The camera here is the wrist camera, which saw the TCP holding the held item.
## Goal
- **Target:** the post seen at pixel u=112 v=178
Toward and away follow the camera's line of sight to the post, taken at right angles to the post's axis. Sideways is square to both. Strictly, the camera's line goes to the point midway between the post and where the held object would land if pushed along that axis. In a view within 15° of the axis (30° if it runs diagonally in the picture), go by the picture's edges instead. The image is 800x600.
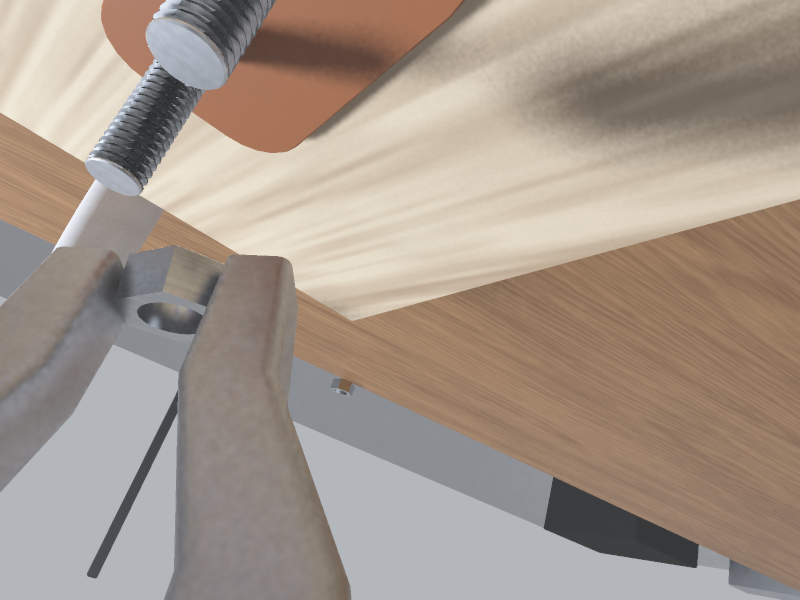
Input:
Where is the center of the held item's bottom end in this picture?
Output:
(186, 273)
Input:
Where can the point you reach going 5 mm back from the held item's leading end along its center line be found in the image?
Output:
(177, 306)
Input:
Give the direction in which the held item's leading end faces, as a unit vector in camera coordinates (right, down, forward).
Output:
[0.06, -0.87, 0.49]
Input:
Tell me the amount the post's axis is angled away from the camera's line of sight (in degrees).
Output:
67°
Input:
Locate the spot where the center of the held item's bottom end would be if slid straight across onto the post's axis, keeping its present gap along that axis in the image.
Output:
(81, 227)
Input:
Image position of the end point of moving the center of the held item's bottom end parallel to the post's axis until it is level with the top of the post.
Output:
(212, 225)
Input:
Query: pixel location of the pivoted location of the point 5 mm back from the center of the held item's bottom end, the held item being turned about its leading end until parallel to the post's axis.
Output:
(168, 306)
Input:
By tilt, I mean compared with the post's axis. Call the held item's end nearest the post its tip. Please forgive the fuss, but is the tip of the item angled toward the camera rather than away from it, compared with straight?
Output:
No
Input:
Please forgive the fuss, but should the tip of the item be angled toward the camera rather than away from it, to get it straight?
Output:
Yes
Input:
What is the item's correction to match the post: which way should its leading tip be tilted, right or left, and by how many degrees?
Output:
Right, 10 degrees
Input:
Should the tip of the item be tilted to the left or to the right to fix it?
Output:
The tip should be tilted to the right.
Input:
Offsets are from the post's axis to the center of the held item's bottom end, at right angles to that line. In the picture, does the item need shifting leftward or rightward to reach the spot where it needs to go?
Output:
It needs shifting leftward.
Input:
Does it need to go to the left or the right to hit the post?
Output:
left
